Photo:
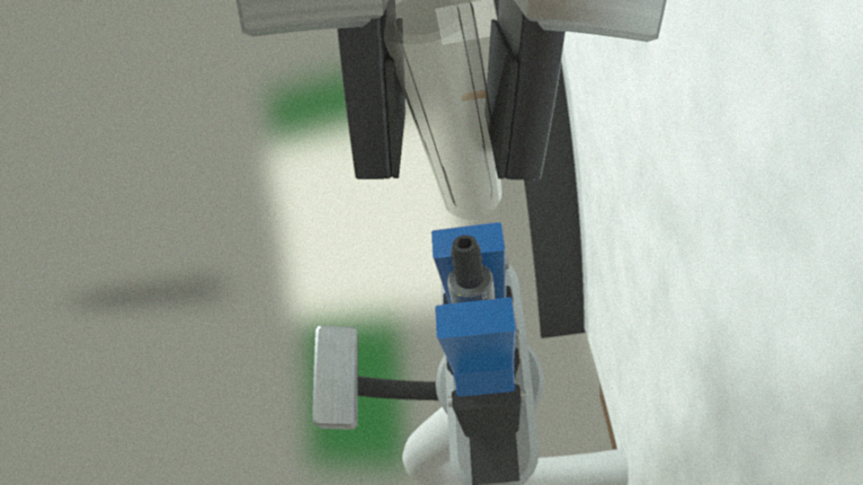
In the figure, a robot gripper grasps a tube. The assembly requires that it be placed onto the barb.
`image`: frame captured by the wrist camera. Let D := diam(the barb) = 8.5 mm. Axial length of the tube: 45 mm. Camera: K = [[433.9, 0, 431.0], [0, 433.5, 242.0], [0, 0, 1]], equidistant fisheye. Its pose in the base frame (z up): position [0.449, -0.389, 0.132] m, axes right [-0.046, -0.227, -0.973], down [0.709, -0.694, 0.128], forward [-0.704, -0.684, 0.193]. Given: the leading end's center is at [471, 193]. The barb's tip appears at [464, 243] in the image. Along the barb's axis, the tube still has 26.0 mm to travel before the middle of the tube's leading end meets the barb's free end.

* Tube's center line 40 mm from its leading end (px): [433, 42]
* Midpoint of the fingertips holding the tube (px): [446, 142]
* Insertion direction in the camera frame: [0.16, 0.70, 0.69]
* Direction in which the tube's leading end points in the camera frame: [0.21, 0.44, 0.87]
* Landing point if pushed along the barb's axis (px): [481, 273]
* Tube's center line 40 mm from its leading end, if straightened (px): [443, 6]
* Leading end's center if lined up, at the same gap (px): [451, 165]
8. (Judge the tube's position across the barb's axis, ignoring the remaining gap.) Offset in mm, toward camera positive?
12 mm
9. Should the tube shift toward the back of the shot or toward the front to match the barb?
Toward the back
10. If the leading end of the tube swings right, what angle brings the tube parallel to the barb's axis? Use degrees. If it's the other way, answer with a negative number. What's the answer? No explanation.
-4
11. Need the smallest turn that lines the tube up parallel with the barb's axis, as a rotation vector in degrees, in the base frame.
[-2, 1, 18]
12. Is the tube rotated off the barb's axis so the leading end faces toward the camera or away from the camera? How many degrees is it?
Away, 18 deg
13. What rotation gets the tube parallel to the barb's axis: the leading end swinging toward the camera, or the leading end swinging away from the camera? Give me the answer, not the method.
Toward
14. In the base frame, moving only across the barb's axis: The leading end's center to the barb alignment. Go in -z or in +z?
+z
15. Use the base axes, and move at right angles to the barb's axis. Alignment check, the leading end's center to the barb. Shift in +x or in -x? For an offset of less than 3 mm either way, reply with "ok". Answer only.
-x
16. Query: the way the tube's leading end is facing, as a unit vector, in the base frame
[-0.31, -0.95, 0.02]
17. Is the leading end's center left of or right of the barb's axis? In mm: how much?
Right, 3 mm
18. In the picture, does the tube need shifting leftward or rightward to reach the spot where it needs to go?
It needs shifting leftward.
